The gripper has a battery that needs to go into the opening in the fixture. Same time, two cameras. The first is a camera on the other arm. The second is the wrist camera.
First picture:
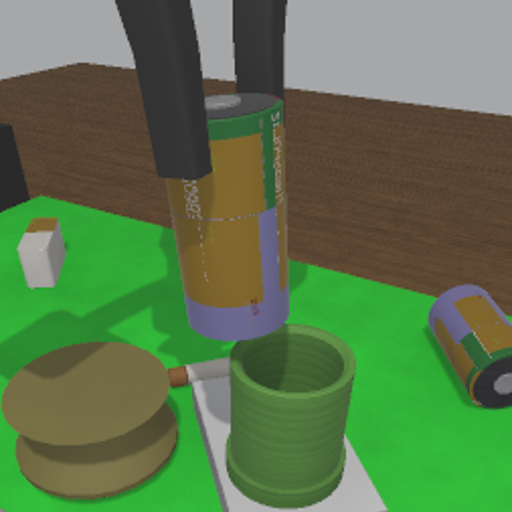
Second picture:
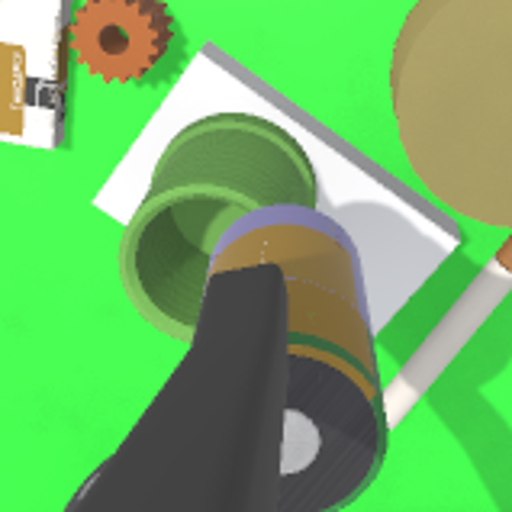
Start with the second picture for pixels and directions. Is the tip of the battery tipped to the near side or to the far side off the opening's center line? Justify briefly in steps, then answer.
If it were straight, the battery would be seen about 27° from end-on
It's seen about 25° from end-on
Its rear end leans 27 - 25 = 2° to the near side, so its tip points to the far side
Final answer: far side
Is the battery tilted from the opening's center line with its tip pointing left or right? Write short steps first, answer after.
Tip at (285, 275)
50 mm back along its center line: (283, 400)
If it were straight, that would be at (257, 408)
The difference has a component of 21.8 px right
At about 5.99 px/mm, that's 21.8 / 5.99 = 3.6 mm
Its rear end leans asin(3.6 / 50) = 4° that way, so its tip points left
Final answer: left
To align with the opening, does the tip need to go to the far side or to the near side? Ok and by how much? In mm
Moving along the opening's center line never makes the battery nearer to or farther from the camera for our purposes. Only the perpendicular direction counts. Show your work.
The second picture: tip at (285, 275), opening at (205, 269)
The first picture: tip at (238, 314), opening at (292, 356)
Let g be the gap along the axis, d the offset away from the second picture's camera, and s the offset to the right in the second picture
s ≈ 17.3 mm
In the second picture it looks -4.8 mm out along the axis: 0.47 g + 0.88 d - 0.07 s = -4.8
In the first picture it looks 12.4 mm out along the axis: 0.82 g + 0.38 d + 0.44 s = 12.4
Solving: g = 10.3 mm, d = -9.6 mm
Final answer: 9.6 mm to the far side
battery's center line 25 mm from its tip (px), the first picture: (231, 240)
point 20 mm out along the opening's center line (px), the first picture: (296, 302)
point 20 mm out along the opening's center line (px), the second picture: (189, 311)
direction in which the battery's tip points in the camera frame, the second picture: [0.00, -0.34, 0.94]
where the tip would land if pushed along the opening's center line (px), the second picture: (289, 255)
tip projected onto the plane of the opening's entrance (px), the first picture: (238, 341)
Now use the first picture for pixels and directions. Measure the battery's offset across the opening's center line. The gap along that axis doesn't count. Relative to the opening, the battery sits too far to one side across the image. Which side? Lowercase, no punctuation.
left
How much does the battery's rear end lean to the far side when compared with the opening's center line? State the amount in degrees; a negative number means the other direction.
1
